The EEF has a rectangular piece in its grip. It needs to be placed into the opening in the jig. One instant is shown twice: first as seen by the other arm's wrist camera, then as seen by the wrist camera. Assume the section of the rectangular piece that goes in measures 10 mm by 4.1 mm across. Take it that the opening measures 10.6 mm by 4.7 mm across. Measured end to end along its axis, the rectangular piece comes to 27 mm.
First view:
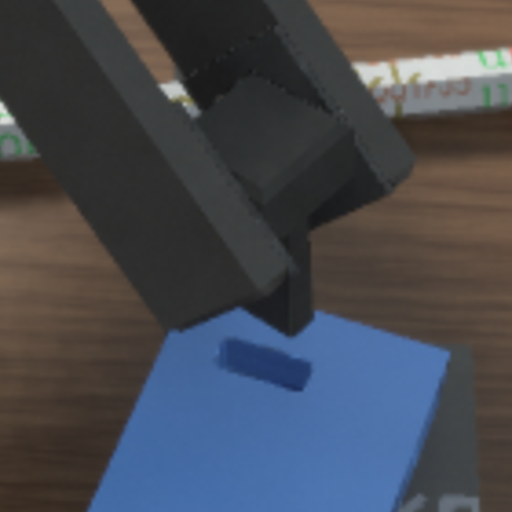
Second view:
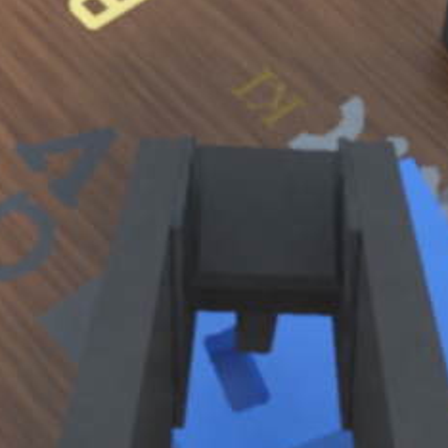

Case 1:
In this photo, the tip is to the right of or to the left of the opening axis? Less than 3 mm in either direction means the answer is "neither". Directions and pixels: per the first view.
neither
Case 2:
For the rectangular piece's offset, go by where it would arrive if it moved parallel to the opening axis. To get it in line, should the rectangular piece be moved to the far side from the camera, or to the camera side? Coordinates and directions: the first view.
To the far side from the camera, 2.3 mm.
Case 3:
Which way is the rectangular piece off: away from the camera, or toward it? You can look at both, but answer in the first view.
toward
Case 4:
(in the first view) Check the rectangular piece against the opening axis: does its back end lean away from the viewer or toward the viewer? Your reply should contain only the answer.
away
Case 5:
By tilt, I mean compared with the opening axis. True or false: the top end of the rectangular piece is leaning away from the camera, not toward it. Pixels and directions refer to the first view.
True
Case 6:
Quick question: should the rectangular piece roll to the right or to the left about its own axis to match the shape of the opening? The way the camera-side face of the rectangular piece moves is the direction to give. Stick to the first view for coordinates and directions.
right
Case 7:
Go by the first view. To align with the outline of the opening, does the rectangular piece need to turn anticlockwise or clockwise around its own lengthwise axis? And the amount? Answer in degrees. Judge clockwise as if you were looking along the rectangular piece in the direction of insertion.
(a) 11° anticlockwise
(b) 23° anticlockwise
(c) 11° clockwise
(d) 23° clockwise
b
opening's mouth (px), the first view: (264, 363)
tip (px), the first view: (269, 308)
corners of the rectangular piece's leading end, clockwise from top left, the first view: (223, 298), (248, 276), (316, 318), (292, 340)
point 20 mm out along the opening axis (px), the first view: (281, 252)
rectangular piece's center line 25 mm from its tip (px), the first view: (258, 146)
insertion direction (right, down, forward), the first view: [-0.01, 0.57, 0.82]
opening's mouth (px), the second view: (236, 368)
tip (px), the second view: (253, 310)
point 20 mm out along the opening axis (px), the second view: (233, 288)
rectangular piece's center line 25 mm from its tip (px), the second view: (266, 223)
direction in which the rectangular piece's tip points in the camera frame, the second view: [-0.05, 0.40, 0.92]
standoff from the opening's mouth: 13.0 mm
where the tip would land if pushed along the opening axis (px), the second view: (253, 360)
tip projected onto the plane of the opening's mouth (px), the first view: (258, 378)
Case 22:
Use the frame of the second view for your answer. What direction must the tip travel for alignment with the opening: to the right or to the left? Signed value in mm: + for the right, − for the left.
-2.1
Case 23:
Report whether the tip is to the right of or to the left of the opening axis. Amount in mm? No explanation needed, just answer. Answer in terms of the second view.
right, 2.1 mm
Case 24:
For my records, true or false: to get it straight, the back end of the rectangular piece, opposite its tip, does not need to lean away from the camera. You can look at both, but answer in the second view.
False
